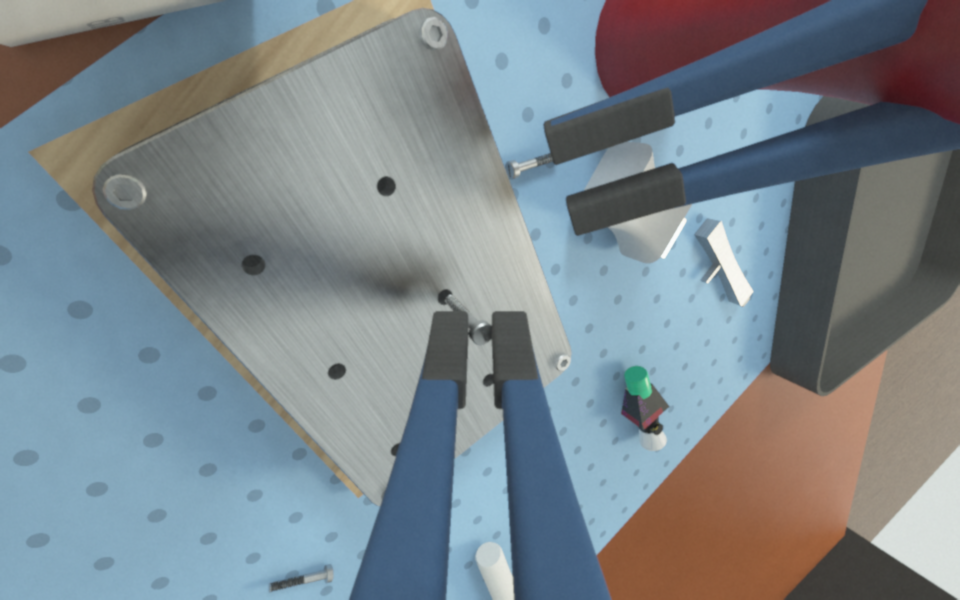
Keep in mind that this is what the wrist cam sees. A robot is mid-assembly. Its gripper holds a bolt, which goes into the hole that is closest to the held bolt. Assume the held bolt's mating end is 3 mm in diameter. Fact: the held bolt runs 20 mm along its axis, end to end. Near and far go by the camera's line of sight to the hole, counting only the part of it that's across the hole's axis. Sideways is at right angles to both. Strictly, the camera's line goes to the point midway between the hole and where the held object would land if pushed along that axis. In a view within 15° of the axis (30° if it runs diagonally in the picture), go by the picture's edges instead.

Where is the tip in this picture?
[450, 299]

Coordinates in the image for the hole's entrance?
[445, 297]

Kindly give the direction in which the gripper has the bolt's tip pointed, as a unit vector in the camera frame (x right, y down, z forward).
[-0.43, -0.40, 0.81]

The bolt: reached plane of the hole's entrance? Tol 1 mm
Yes

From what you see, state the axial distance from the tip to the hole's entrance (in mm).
0.5 mm

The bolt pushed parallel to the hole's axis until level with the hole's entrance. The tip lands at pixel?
[449, 299]

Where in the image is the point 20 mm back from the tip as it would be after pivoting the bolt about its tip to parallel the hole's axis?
[488, 329]

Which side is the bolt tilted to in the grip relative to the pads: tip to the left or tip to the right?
Left

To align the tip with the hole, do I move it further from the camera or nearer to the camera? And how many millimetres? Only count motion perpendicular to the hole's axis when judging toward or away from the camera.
Nearer, 1.5 mm

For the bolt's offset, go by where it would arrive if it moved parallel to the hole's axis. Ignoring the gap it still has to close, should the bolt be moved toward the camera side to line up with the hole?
Yes

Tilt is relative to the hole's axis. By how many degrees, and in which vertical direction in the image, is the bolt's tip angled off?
5.1° up

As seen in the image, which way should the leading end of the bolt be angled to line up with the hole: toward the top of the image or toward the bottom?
bottom
